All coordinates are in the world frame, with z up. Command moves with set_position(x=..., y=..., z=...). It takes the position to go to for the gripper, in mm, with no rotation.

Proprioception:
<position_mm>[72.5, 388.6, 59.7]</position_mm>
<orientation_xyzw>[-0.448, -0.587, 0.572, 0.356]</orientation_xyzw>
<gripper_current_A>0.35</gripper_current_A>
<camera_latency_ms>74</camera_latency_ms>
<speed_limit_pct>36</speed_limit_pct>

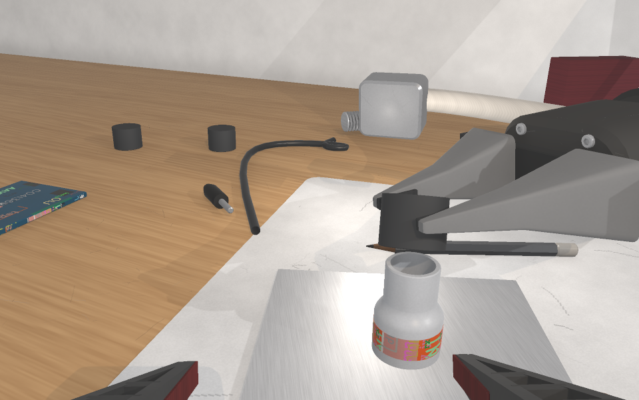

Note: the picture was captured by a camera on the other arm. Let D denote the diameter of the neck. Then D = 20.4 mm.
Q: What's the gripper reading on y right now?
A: 388.6 mm
